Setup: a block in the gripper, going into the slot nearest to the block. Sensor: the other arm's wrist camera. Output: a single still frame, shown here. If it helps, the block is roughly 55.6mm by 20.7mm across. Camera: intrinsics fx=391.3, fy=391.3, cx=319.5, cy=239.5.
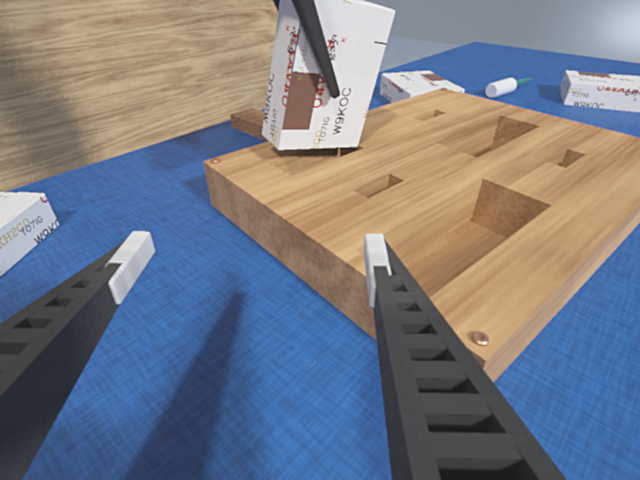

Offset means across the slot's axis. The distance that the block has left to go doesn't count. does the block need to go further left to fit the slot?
no
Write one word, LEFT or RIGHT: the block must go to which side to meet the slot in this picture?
RIGHT
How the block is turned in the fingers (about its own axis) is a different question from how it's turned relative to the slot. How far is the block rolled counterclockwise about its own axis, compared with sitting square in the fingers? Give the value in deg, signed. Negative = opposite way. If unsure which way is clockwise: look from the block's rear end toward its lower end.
11.7
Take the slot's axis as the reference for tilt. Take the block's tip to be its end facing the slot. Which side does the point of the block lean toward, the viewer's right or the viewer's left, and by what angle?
The viewer's left, 12.2°
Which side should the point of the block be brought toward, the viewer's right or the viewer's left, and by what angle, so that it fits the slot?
The viewer's right, 12.2°
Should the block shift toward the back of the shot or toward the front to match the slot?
Toward the front
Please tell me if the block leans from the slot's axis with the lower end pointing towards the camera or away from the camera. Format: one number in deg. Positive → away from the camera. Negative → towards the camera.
-1.9
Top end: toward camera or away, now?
away
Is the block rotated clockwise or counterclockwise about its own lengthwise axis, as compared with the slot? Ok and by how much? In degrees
7.9° clockwise
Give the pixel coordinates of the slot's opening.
[318, 155]
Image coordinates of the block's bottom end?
[311, 141]
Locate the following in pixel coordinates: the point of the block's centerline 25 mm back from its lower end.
[320, 99]
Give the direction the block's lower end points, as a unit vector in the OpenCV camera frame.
[-0.21, 0.81, 0.55]
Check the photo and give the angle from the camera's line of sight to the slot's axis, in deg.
65.7
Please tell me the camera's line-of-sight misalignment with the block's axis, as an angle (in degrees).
70.0
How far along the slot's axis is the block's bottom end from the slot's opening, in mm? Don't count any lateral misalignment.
6 mm
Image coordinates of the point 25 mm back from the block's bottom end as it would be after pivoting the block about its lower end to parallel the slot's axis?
[310, 98]
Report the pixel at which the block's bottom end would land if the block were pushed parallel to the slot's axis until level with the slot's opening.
[311, 151]
